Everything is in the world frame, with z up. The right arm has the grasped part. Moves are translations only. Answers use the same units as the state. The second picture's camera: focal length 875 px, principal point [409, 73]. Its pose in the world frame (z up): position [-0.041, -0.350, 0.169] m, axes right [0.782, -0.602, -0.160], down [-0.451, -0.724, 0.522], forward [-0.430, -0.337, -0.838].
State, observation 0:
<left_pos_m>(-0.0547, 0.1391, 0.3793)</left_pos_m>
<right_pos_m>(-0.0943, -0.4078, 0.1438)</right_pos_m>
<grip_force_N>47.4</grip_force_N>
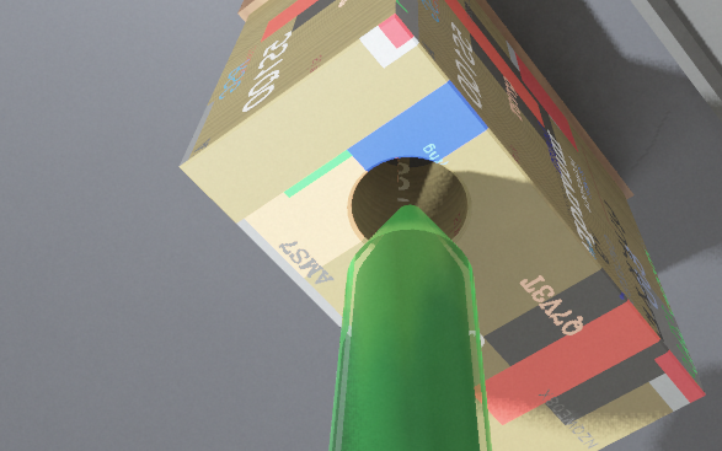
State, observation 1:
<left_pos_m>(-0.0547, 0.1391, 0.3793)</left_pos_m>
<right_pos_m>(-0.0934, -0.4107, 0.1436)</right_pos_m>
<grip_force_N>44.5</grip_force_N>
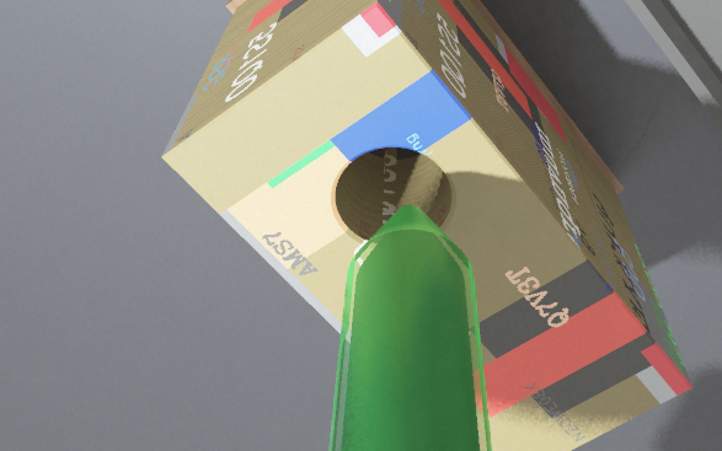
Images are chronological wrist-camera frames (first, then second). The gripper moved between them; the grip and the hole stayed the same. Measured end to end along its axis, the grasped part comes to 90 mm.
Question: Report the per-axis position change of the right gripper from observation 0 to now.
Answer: (0.0009, -0.0029, -0.0002)
